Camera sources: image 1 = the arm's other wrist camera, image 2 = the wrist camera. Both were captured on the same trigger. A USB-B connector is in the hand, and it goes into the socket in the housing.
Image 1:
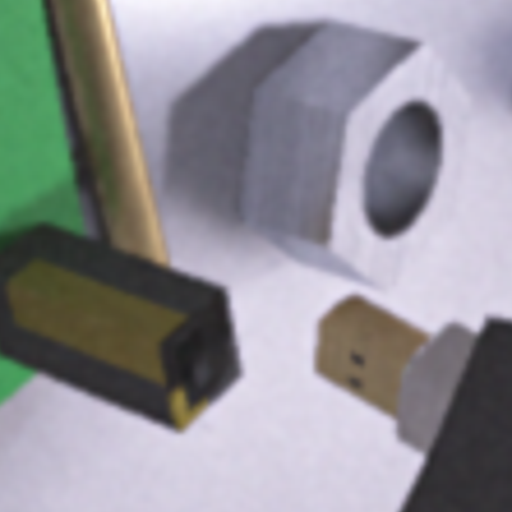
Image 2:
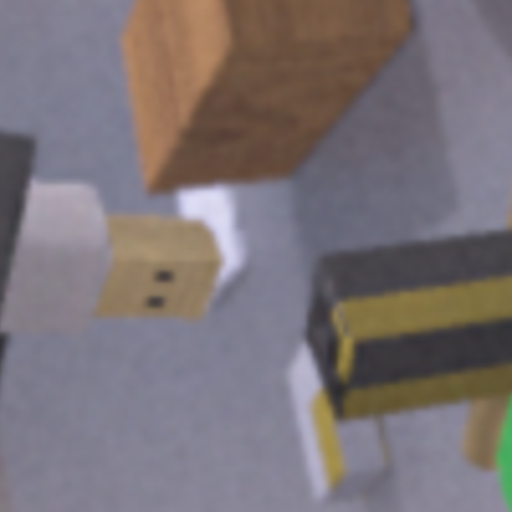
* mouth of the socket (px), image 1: (204, 361)
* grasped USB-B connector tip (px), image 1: (333, 327)
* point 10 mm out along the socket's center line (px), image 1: (276, 388)
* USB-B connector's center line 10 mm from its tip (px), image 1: (407, 370)
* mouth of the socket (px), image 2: (325, 339)
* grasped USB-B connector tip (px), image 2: (206, 264)
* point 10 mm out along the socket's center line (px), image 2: (224, 354)
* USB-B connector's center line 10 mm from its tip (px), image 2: (109, 261)
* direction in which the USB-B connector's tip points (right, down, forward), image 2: [0.90, 0.05, 0.43]
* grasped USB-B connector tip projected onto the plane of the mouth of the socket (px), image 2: (294, 252)
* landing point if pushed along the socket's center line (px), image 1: (269, 305)

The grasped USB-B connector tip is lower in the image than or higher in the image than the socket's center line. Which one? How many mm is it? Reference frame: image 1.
8 mm higher

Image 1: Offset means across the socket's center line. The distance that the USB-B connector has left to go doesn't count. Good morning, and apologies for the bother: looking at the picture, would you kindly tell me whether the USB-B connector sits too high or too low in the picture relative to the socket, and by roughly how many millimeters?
Too high, by 8 mm

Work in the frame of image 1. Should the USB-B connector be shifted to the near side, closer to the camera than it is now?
Yes

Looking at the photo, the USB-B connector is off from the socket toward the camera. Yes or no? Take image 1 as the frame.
No

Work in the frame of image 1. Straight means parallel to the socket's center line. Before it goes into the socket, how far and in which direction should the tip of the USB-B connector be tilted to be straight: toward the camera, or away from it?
10° away from the camera

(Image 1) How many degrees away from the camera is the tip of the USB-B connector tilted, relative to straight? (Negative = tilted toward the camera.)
-10°

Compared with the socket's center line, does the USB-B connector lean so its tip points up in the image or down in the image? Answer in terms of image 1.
up

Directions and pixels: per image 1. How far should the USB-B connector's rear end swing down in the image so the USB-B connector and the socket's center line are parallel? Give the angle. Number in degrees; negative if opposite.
-9
